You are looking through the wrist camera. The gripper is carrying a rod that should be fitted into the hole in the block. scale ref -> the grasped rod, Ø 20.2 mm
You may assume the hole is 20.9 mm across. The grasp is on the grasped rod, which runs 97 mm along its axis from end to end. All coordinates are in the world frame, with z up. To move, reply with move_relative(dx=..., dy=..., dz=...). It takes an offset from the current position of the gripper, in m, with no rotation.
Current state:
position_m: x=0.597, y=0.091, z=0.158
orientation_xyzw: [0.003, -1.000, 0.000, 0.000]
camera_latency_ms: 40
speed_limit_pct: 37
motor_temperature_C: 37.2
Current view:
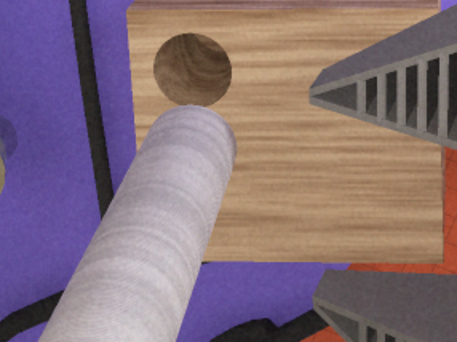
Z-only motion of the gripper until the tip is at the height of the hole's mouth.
move_relative(dx=0.000, dy=0.000, dz=-0.041)
